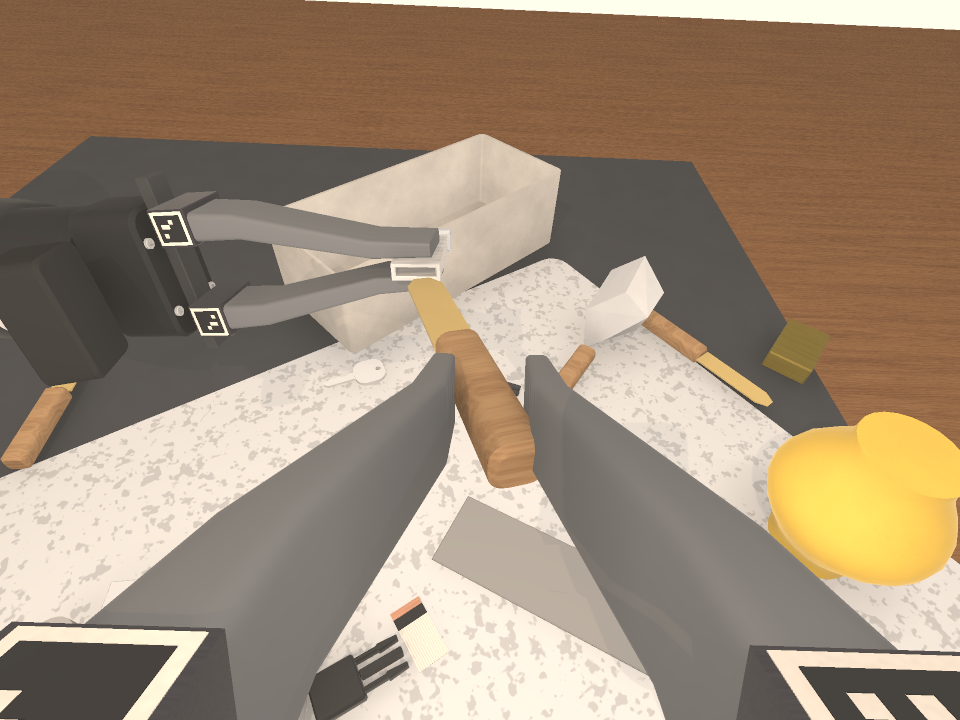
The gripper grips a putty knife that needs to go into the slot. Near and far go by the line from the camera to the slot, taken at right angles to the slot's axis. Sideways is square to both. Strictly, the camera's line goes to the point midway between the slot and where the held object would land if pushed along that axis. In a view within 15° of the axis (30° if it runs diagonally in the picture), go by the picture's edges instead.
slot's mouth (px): (415, 272)
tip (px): (421, 278)
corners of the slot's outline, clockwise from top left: (395, 268), (435, 268), (435, 276), (395, 276)
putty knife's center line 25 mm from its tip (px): (433, 301)
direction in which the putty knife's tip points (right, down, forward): [-0.28, -0.50, 0.82]
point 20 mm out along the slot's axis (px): (408, 292)
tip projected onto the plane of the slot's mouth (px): (422, 277)
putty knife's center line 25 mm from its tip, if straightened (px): (413, 305)

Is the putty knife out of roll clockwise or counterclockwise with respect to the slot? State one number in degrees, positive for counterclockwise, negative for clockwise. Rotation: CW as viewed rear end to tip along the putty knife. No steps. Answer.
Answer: 0

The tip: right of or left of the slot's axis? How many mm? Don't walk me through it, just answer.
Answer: 3.4 mm right

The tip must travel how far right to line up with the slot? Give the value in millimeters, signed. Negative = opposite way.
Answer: -3.4

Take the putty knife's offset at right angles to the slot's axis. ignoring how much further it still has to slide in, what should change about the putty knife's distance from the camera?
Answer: make it closer

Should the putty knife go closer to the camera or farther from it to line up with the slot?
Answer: Closer

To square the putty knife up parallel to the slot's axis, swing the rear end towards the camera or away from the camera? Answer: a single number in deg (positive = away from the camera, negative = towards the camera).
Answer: 8

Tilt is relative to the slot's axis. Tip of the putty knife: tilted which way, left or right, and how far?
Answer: 16° to the left
